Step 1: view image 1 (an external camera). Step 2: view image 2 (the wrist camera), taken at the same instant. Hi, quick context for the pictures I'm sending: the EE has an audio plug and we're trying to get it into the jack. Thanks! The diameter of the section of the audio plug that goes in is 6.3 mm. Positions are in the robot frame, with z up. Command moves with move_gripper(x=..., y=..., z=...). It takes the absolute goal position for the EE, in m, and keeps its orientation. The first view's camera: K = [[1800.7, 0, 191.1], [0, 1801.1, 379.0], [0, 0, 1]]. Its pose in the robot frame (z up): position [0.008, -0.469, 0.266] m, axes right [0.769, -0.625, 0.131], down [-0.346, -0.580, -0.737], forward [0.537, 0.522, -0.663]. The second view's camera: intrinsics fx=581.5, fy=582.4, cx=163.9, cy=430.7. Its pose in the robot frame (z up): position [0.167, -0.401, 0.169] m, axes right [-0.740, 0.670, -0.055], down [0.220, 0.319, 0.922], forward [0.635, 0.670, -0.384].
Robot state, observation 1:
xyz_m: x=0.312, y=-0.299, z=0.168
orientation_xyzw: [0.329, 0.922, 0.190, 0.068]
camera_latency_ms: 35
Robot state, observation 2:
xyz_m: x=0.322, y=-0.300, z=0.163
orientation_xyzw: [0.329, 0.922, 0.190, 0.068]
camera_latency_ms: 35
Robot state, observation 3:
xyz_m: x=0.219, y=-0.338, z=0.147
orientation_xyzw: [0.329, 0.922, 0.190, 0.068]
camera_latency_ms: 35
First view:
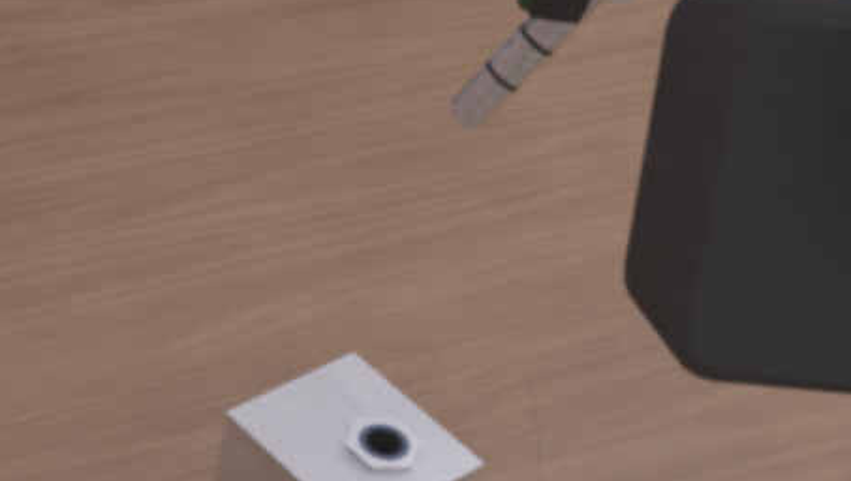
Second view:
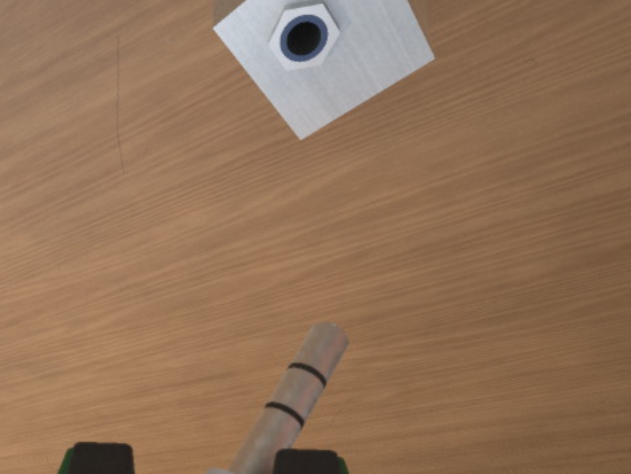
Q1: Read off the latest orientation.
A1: [0.329, 0.922, 0.190, 0.068]
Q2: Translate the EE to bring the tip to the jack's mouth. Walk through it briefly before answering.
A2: Now at x=0.219, y=-0.338, z=0.147
Move by x=0.001, y=-0.001, z=-0.069
x: 0.219 + 0.001 = 0.220
y: -0.338 - 0.001 = -0.339
z: 0.147 - 0.069 = 0.078
So: move_gripper(x=0.220, y=-0.339, z=0.078)
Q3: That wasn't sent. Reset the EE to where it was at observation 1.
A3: move_gripper(x=0.312, y=-0.299, z=0.168)
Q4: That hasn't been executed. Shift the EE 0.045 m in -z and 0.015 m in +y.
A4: move_gripper(x=0.219, y=-0.323, z=0.102)
